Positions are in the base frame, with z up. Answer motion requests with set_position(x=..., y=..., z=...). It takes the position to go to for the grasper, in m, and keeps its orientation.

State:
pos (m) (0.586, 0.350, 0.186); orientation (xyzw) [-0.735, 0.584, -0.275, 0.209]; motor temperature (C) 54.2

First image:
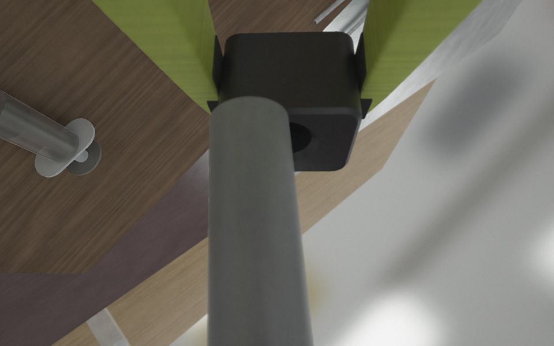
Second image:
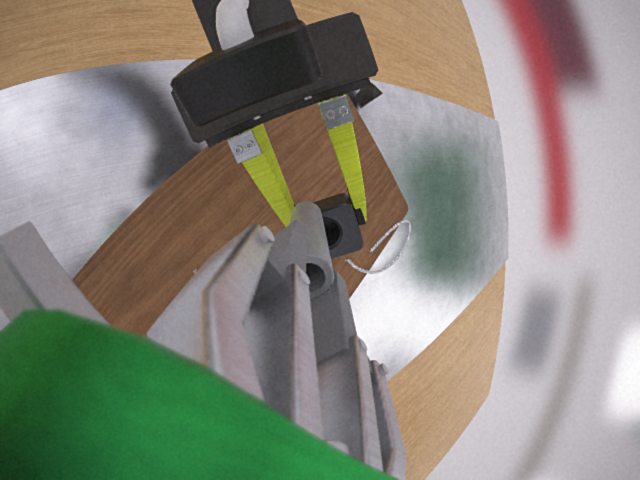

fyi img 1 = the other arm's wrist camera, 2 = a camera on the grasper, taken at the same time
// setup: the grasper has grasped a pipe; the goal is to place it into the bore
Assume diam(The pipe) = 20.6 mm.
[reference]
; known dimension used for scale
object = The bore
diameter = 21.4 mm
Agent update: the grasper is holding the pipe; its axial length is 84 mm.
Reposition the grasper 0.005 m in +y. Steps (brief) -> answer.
Now at (0.586, 0.350, 0.186)
Move by (0.000, 0.005, 0.000)
x: 0.586 + 0.000 = 0.586
y: 0.350 + 0.005 = 0.355
z: 0.186 + 0.000 = 0.186
=> set_position(x=0.586, y=0.355, z=0.186)
